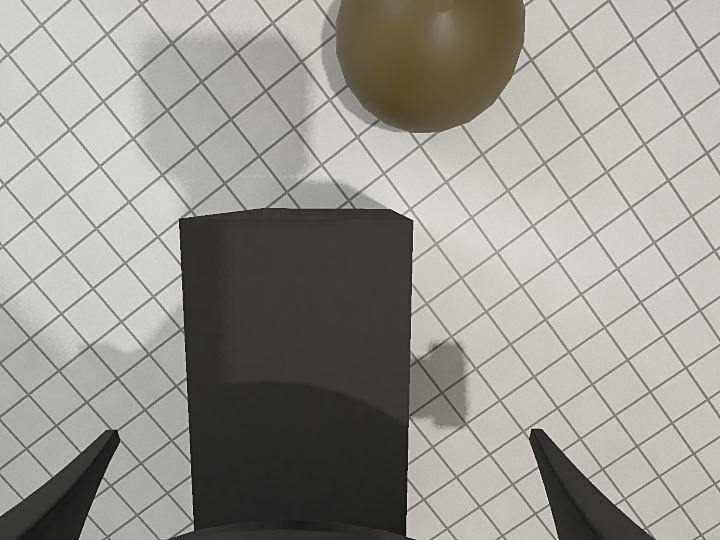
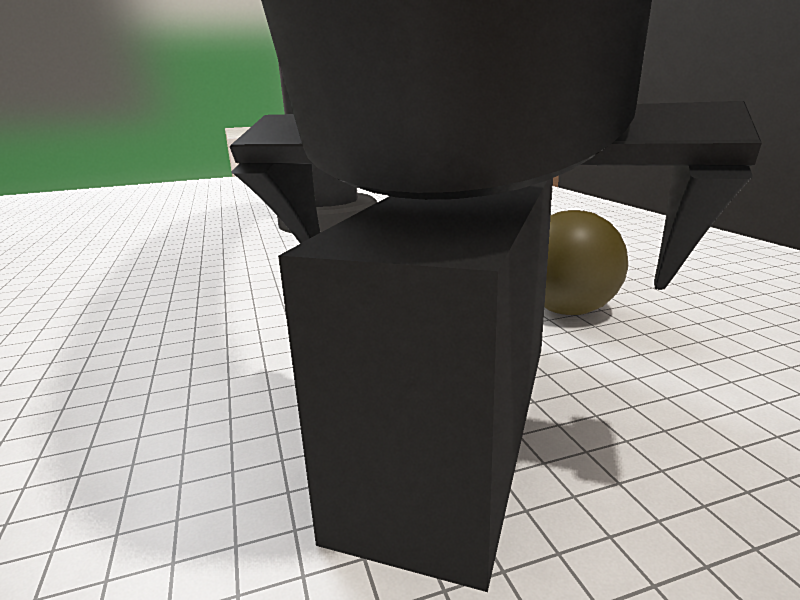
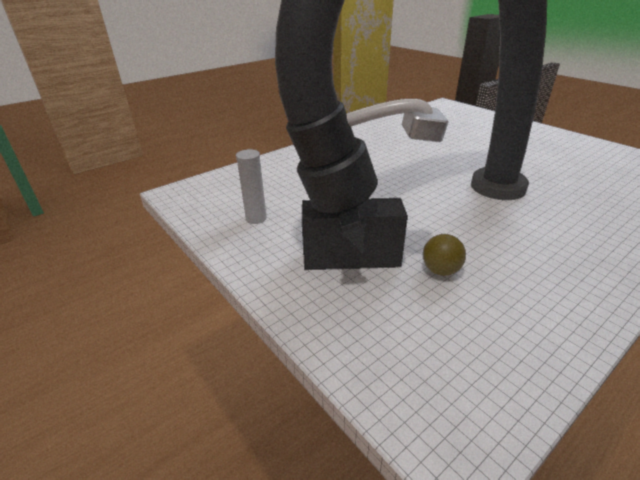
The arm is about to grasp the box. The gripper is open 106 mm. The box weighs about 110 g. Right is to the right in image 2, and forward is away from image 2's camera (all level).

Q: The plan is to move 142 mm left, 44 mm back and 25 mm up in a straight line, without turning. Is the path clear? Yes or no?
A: No
